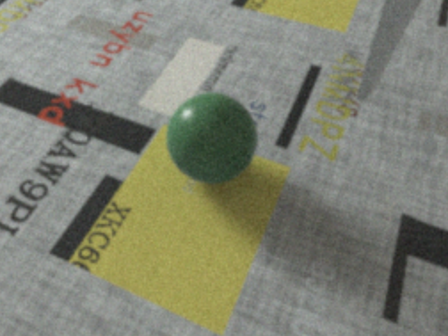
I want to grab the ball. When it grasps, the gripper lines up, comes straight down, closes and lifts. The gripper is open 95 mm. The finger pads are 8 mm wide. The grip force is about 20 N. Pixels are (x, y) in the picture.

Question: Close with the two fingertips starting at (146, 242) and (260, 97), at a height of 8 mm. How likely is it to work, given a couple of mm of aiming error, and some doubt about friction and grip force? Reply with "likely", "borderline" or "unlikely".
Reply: likely
